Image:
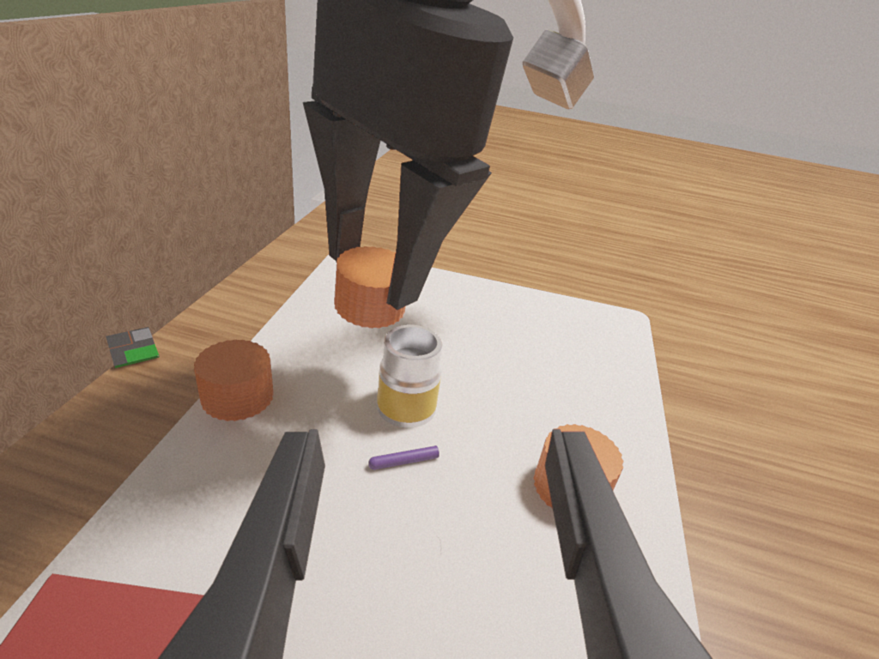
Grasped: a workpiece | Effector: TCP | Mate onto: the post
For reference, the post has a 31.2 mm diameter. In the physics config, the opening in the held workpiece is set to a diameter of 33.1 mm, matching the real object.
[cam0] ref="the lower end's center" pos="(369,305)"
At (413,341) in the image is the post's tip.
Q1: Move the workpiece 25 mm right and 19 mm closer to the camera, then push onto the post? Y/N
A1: No. Swing the workpiece's back end 3 degrees left and 4 degrees farther from the camera, pivoting on its lower end. Then make that move, and guide it straight on.
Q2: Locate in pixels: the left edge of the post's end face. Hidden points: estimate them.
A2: (385,339)
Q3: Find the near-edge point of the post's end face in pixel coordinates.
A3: (413,358)
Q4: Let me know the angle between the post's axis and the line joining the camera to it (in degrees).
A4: 53 degrees
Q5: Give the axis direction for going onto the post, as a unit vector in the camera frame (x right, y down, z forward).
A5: [-0.11, 0.81, 0.57]
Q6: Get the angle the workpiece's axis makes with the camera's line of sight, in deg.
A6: 53 degrees
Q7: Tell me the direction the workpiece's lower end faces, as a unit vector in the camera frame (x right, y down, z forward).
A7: [-0.17, 0.77, 0.62]
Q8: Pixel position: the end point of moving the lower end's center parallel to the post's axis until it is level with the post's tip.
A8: (369,317)
